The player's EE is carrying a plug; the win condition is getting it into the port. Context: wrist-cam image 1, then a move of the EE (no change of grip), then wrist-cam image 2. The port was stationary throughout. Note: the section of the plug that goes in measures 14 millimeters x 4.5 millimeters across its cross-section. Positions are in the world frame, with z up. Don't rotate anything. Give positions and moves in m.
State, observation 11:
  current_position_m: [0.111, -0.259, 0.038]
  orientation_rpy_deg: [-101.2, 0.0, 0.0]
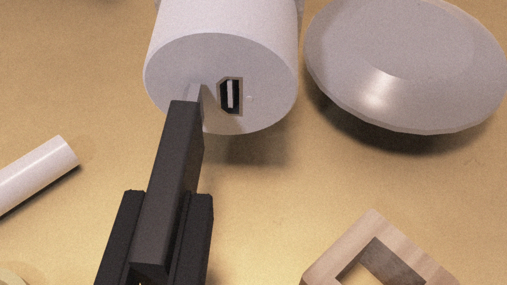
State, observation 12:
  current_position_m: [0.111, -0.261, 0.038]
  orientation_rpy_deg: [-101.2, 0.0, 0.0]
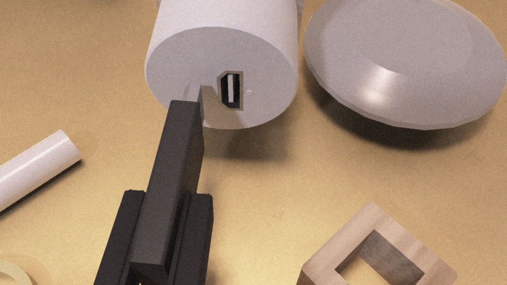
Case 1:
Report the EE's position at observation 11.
[0.111, -0.259, 0.038]
